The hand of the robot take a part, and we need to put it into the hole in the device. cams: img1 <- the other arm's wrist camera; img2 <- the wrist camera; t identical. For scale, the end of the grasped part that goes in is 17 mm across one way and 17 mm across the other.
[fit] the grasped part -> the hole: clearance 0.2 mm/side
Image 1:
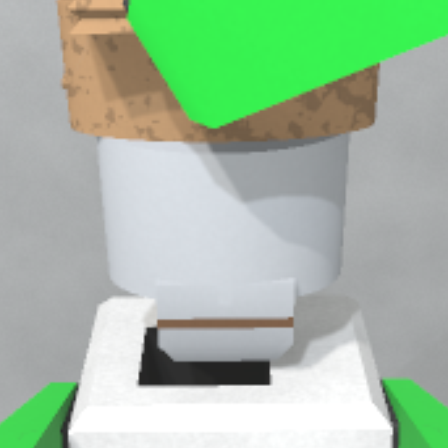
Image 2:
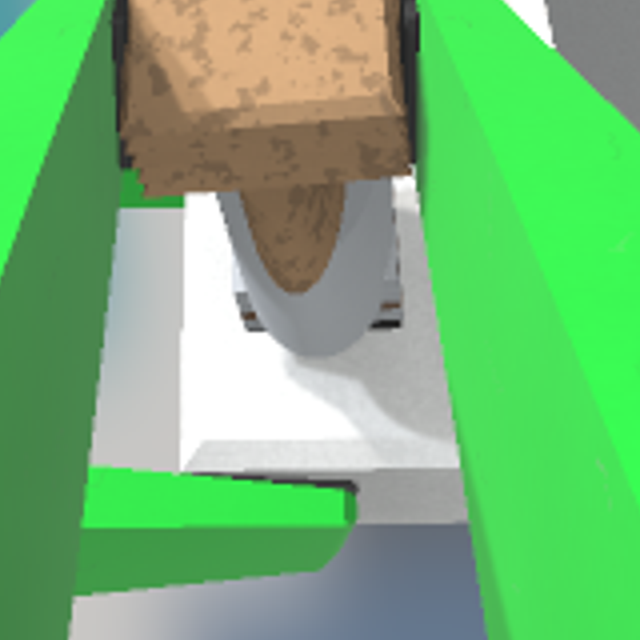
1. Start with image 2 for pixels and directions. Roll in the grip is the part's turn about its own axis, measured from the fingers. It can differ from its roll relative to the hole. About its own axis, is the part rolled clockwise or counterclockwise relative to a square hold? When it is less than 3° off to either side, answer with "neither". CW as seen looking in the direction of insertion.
neither

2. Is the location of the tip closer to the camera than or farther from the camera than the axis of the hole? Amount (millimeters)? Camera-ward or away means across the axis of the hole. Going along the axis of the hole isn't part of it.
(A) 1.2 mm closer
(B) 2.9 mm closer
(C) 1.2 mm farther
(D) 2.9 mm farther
B

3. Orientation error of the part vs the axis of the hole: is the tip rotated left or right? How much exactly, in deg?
7° right
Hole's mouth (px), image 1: x=205, y=354
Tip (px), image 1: x=226, y=332
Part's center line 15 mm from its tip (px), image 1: x=224, y=234
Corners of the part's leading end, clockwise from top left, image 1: x=178, y=307, x=272, y=305, x=277, y=360, x=175, y=361
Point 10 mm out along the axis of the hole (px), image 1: x=203, y=287
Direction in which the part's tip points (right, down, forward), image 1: [0.01, 0.80, 0.60]
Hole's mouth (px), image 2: x=321, y=259
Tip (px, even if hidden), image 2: x=324, y=269
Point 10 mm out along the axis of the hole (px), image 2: x=322, y=216
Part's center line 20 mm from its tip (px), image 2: x=303, y=177
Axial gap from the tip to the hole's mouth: 3.2 mm
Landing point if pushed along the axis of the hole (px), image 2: x=324, y=282
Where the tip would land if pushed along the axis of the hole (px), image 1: x=226, y=353
